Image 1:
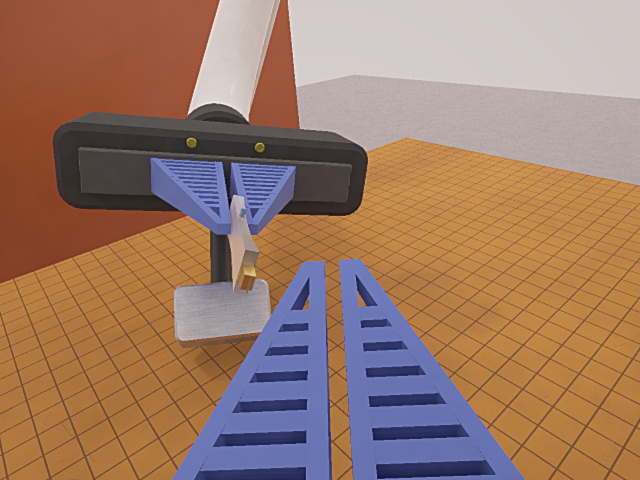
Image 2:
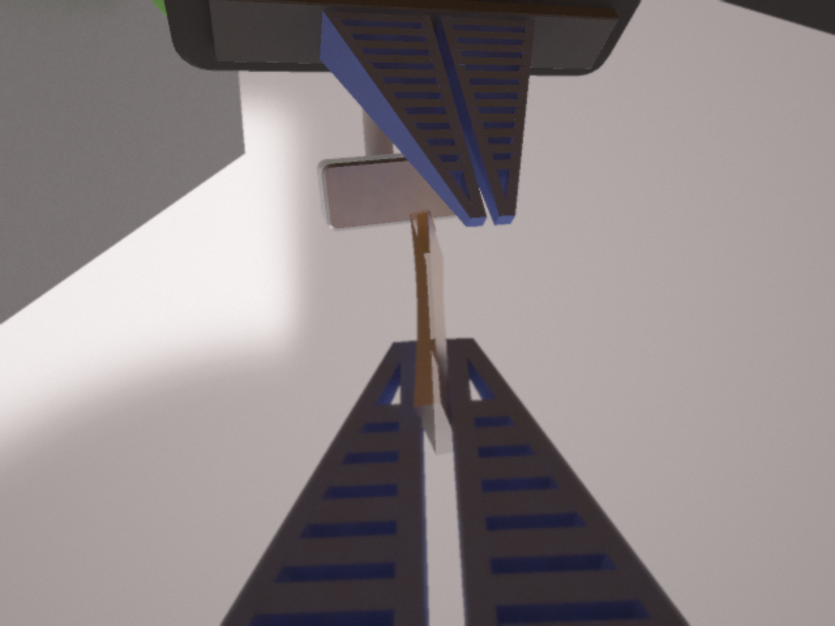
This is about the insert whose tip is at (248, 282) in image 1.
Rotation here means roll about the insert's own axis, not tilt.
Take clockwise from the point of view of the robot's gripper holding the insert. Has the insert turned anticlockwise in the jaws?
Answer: yes
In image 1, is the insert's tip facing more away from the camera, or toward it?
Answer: toward
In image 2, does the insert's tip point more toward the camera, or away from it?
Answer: away
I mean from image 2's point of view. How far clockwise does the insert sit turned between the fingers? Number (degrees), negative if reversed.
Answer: -12
